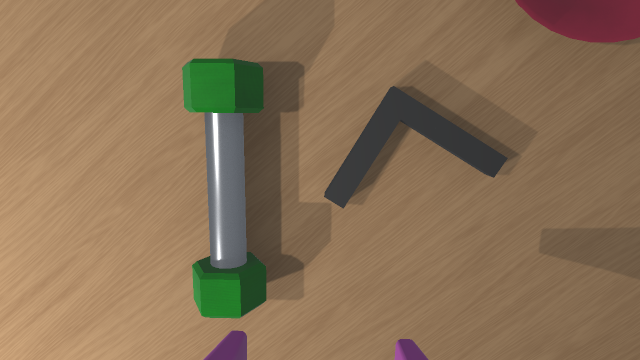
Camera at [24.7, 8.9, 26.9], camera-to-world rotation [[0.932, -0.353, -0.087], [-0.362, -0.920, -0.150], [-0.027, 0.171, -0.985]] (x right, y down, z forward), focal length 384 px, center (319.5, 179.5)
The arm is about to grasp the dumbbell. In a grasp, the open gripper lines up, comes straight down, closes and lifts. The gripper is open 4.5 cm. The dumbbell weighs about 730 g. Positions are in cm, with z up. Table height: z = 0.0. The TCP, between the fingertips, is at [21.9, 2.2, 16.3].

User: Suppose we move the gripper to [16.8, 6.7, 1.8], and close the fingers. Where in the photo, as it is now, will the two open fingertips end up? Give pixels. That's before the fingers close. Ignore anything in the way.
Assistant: [198, 186] and [264, 189]

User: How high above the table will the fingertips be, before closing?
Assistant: 1.8 cm

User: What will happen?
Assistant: It's held firmly, and lifts cleanly.

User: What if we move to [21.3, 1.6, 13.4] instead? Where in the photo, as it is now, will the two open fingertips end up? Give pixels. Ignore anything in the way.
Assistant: [255, 322] and [373, 328]
